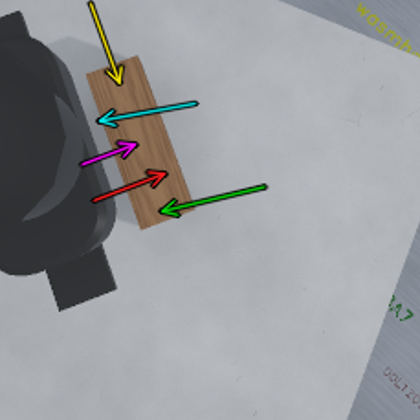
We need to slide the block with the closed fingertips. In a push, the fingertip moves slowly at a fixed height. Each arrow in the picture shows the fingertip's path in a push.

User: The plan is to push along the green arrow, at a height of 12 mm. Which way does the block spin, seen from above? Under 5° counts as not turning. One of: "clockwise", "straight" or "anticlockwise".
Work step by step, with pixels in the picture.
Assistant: The push goes from (264, 186) to (162, 211).
In the picture, it goes mostly left.
The center of mass is at (141, 142).
The push's line passes below the center of mass.
Pushing left, below the center of mass, turns it clockwise.
Answer: clockwise
